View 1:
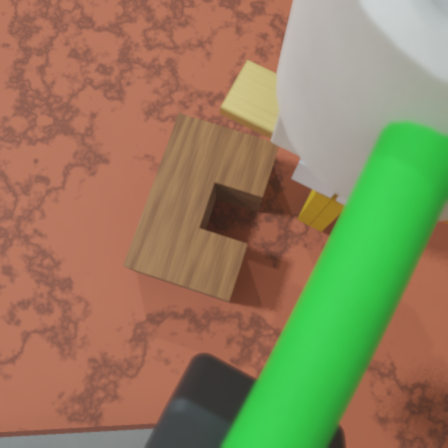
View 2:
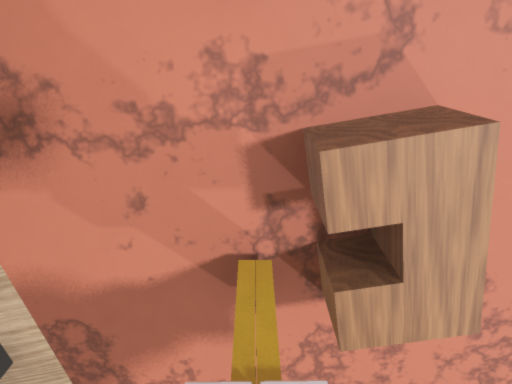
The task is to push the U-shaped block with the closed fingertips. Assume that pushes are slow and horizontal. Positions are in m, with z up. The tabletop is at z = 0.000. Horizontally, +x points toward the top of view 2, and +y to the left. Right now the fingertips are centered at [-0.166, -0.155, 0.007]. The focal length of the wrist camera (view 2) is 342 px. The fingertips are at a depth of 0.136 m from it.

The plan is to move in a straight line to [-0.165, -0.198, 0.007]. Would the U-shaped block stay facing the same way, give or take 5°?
No

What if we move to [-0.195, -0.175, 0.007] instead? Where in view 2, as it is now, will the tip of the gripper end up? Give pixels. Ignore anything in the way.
[301, 338]
